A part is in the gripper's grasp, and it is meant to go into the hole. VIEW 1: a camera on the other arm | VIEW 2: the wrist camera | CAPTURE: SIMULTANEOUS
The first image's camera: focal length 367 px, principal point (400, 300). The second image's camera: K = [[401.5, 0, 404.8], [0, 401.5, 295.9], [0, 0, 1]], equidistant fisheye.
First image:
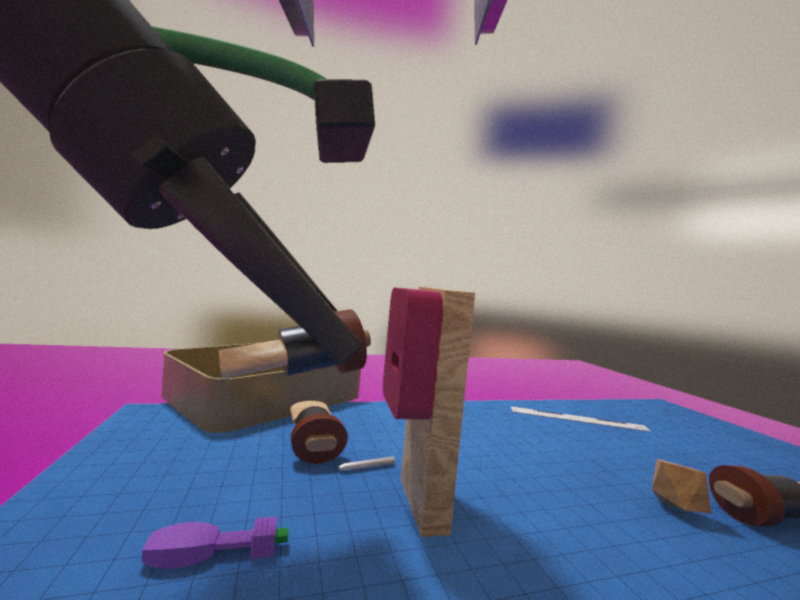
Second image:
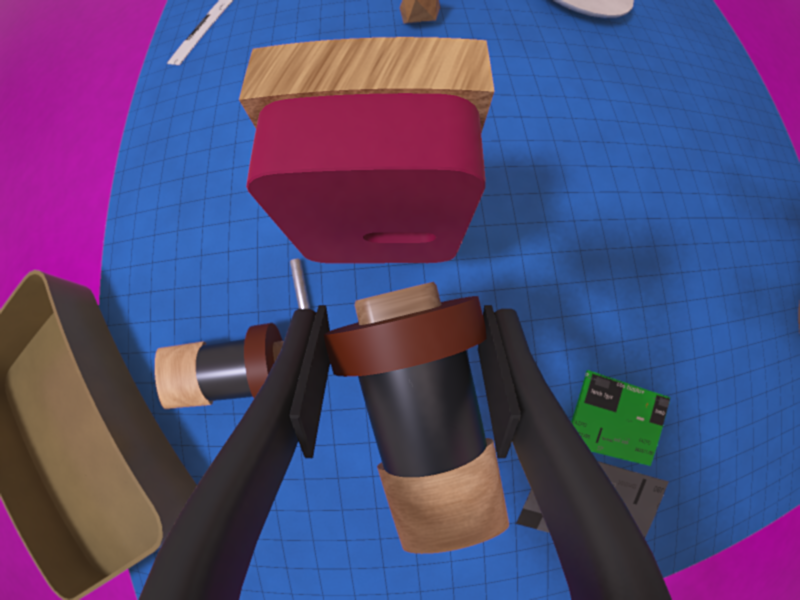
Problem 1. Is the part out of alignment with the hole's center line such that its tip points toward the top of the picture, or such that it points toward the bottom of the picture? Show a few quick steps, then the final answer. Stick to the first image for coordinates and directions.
Tip at (364, 336)
50 mm back along its center line: (281, 352)
If it were straight, that would be at (280, 331)
The difference has a component of 20.6 px toward the bottom of the picture
At about 1.74 px/mm, that's 20.6 / 1.74 = 11.8 mm
Its back end leans asin(11.8 / 50) = 14° that way, so its tip points toward the top of the picture
Answer: up

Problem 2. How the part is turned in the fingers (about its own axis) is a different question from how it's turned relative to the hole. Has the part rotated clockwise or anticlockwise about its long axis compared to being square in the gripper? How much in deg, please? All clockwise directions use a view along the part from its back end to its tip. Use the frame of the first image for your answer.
anticlockwise, 1 degree

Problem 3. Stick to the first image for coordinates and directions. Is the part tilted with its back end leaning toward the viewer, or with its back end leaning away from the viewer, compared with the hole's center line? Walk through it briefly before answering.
If it were straight, the part would be seen about 83° from end-on
It's seen about 72° from end-on
Its back end leans 83 - 72 = 11° toward the viewer, so its tip points away from the viewer
Answer: toward
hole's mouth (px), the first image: (395, 361)
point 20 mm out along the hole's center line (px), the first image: (363, 360)
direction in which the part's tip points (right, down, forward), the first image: [0.90, -0.13, 0.42]
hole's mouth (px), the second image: (399, 237)
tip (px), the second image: (394, 291)
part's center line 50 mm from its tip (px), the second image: (435, 456)
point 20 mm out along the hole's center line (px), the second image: (399, 298)
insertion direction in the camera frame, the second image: [0.00, -0.98, 0.18]
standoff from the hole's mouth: 20.4 mm
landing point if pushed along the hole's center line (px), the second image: (394, 221)
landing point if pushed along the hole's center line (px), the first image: (396, 338)
